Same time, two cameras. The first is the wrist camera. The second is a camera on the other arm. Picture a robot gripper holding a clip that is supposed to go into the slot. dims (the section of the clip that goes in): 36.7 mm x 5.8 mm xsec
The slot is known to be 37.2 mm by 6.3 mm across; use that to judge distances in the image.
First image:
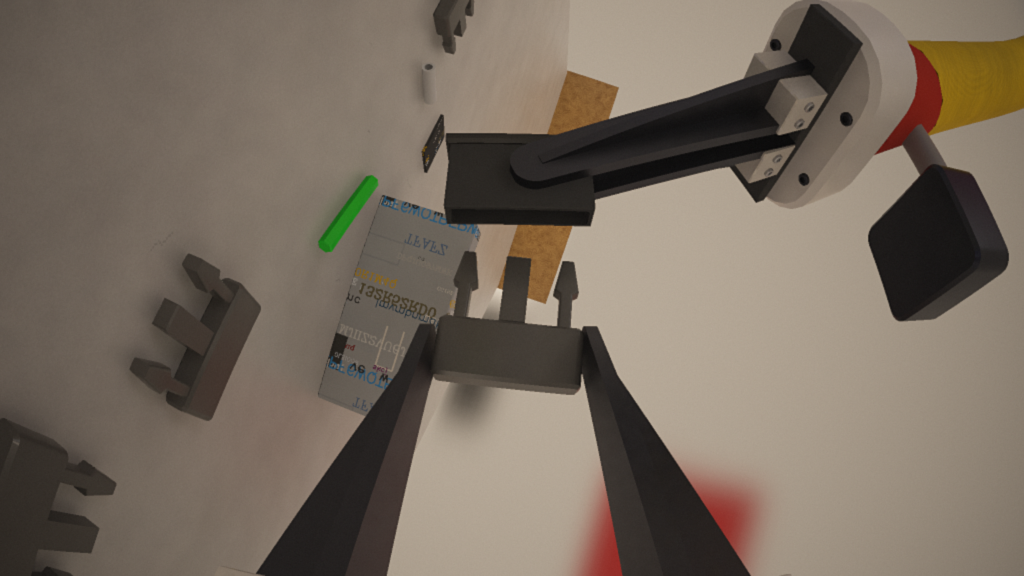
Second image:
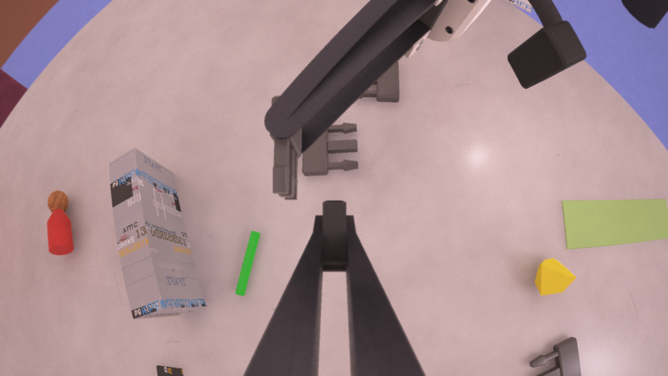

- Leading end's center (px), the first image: [519, 260]
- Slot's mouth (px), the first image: [519, 216]
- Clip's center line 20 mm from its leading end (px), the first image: [511, 322]
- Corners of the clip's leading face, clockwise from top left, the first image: [464, 250], [574, 261], [572, 271], [465, 260]
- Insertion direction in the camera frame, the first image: [0.01, -0.90, 0.44]
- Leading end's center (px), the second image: [286, 196]
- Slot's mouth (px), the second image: [334, 200]
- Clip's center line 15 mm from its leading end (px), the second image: [286, 162]
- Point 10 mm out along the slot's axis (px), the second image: [334, 177]
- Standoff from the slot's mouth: 2 mm
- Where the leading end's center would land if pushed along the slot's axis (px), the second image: [286, 200]
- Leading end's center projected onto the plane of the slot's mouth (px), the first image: [519, 255]
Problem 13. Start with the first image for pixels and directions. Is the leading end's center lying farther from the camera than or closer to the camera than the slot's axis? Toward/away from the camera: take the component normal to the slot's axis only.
Farther
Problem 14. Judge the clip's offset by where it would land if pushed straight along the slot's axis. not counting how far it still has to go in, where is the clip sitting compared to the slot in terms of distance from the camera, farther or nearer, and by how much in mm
farther, 21 mm
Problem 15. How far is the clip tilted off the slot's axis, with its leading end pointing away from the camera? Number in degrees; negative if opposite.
0
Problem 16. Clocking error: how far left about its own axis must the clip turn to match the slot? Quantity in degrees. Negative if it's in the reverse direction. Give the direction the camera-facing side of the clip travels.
0
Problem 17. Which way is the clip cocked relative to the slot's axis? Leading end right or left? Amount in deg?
5° right
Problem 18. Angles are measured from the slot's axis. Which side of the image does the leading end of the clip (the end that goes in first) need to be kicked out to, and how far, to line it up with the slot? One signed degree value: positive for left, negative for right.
5°
